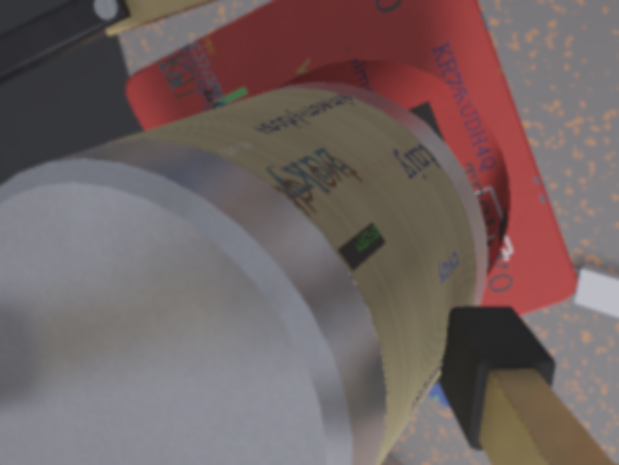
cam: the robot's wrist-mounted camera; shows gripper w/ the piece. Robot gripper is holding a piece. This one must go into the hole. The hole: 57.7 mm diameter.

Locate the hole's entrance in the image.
(362, 209)
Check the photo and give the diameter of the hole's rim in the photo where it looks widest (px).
288 px
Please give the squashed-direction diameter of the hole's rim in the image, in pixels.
277 px
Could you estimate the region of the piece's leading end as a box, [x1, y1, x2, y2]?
[206, 93, 478, 377]
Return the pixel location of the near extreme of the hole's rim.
(413, 67)
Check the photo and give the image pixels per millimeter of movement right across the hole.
5.0
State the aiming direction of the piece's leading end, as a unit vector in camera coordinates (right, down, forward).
[0.45, -0.39, 0.81]
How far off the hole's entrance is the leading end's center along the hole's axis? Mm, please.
21 mm
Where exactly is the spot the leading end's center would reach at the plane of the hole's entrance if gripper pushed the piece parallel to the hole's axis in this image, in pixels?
(345, 209)
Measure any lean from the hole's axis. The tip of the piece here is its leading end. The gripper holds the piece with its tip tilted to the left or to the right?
The tip is tilted to the right.
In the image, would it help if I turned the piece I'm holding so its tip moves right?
No
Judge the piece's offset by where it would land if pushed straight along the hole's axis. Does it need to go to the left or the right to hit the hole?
right
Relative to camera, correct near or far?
Near
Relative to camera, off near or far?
Far
